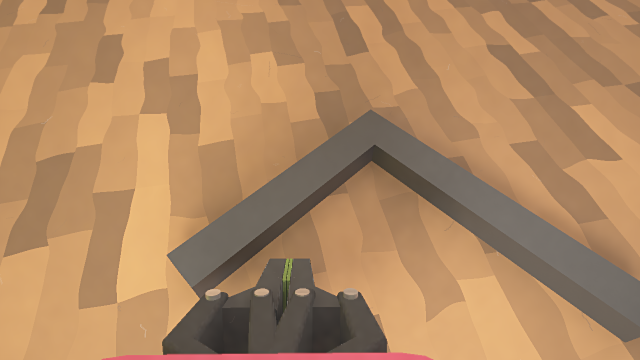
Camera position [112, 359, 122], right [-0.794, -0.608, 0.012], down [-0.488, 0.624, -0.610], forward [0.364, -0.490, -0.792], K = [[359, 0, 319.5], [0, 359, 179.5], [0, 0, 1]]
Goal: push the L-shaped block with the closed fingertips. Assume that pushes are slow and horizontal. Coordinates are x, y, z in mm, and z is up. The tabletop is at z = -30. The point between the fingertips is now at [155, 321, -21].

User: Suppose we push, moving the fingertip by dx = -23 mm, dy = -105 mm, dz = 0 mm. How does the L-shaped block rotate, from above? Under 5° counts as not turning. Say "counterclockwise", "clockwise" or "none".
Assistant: none
